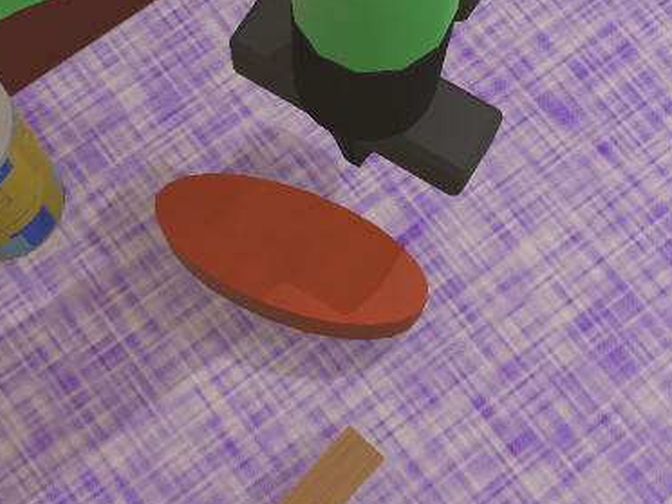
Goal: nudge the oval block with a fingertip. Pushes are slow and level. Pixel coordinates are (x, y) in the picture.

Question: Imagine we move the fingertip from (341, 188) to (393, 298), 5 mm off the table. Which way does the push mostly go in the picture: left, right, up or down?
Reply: down

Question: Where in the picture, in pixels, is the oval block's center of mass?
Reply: (290, 258)

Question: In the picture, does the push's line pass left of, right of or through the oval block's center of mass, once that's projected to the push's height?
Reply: Right of it

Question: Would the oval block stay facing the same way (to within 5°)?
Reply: No.
